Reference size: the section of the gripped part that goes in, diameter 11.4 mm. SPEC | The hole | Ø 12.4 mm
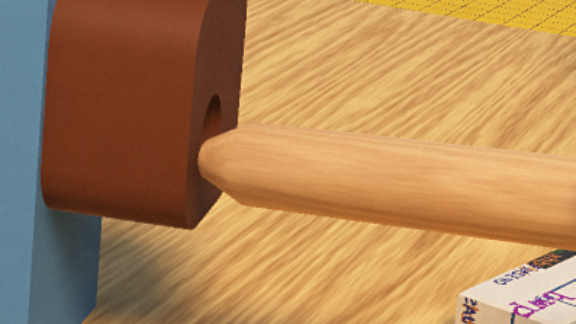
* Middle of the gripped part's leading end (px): (209, 158)
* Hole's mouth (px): (210, 137)
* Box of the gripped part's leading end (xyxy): [198, 139, 220, 178]
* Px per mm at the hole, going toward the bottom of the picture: 7.1
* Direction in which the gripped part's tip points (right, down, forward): [-0.86, -0.05, 0.51]
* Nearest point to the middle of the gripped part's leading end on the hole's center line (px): (224, 139)
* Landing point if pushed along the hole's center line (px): (195, 156)
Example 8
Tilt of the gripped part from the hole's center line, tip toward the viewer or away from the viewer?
Away
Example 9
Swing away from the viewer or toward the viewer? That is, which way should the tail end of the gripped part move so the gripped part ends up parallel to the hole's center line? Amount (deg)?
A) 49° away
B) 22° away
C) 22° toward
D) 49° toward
B
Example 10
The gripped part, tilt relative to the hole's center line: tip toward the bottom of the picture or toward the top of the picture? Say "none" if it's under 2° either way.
none
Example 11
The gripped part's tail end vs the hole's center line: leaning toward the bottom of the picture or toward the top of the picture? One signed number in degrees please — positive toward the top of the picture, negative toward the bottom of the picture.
+1
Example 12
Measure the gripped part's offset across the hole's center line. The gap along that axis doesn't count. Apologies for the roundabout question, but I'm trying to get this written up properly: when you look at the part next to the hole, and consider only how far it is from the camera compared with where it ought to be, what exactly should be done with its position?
Move it farther from the camera
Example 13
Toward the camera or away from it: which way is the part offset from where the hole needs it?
Toward
